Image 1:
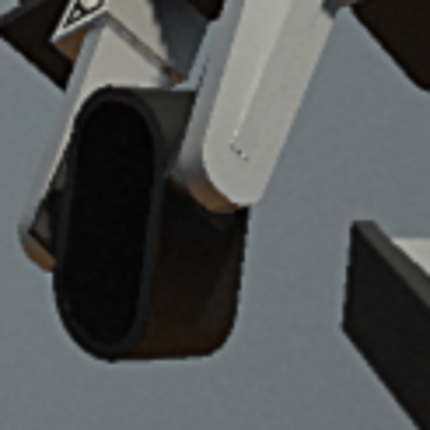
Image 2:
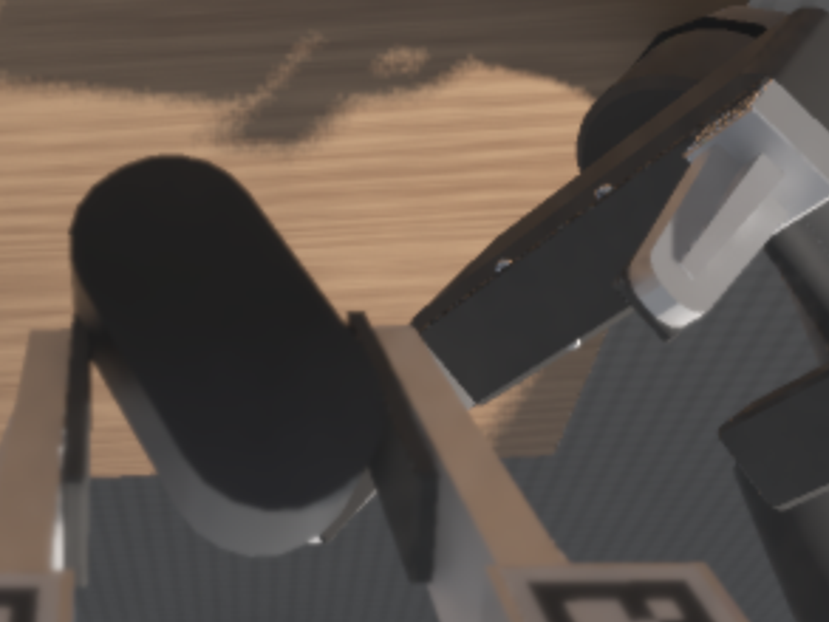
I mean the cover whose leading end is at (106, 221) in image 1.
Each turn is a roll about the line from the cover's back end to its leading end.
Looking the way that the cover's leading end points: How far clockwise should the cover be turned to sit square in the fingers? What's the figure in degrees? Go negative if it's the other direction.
29.5
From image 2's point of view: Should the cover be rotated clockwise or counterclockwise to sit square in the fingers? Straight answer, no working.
clockwise
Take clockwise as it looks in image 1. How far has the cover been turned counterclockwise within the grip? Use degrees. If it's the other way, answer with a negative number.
-29.5
